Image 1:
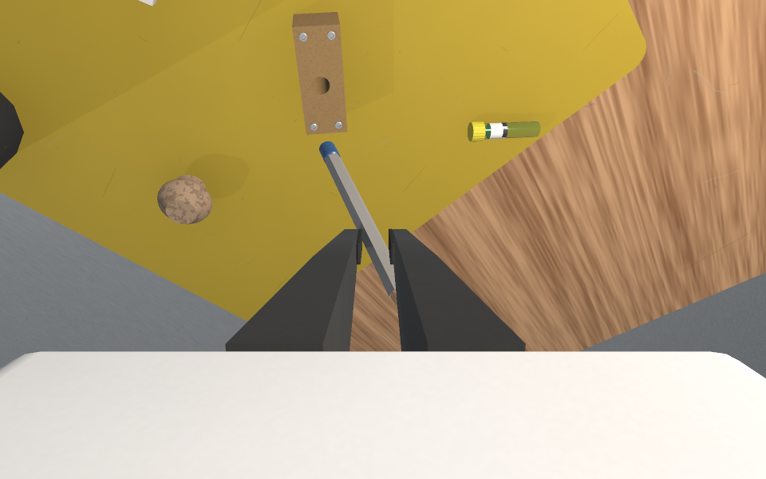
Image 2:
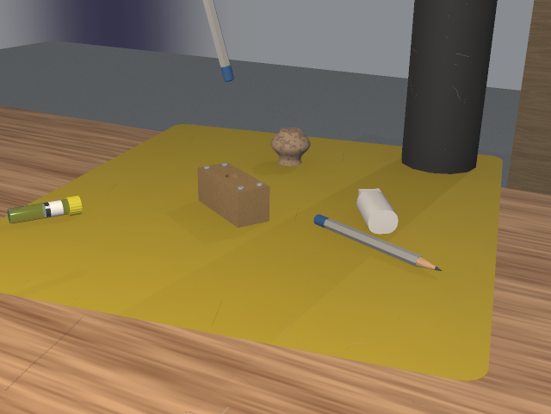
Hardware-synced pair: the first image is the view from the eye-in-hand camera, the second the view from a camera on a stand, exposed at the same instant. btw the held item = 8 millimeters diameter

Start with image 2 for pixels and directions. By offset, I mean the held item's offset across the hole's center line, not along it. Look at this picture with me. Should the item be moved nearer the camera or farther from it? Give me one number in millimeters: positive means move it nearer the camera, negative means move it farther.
+2.0 mm

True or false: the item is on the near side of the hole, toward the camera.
False

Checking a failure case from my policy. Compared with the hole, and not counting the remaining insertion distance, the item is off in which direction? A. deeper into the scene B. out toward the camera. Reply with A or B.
A

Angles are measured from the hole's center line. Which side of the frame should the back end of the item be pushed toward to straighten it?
Right

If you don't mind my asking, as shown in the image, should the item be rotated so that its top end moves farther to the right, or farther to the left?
Its top end should move 15° farther to the right.

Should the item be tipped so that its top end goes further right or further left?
right

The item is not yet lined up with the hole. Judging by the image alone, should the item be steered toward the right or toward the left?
Toward the right

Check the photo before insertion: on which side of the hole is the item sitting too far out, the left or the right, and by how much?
The left, 2.1 mm
